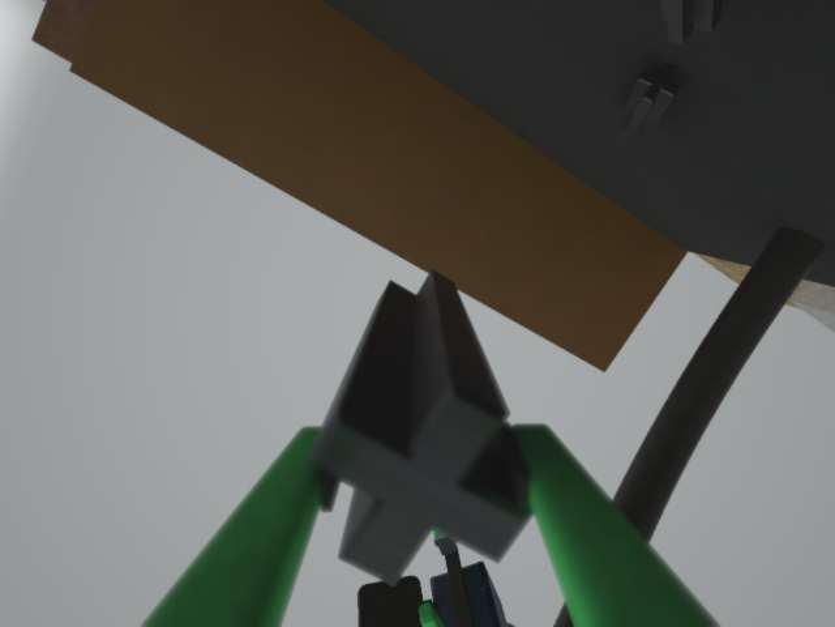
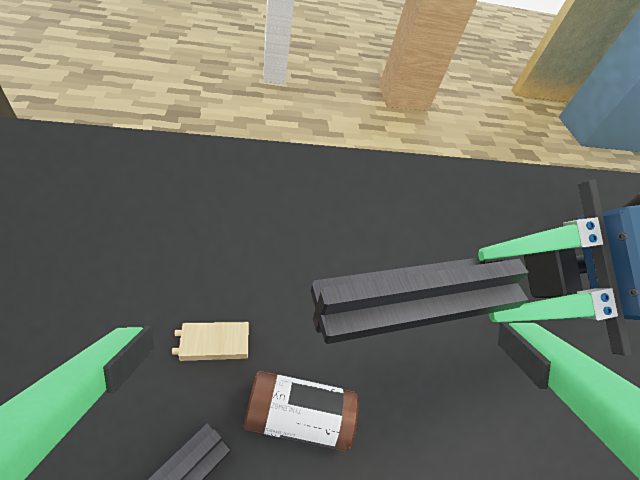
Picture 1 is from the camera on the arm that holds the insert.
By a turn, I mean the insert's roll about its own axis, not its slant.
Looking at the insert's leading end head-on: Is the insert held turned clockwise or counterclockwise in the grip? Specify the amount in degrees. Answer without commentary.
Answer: 31 degrees counterclockwise

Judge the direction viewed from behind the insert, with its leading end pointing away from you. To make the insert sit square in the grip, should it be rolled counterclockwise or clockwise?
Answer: Counterclockwise

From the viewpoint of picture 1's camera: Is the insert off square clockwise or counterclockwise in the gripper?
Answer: Clockwise

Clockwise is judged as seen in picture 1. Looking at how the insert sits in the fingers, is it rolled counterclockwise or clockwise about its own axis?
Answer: Clockwise
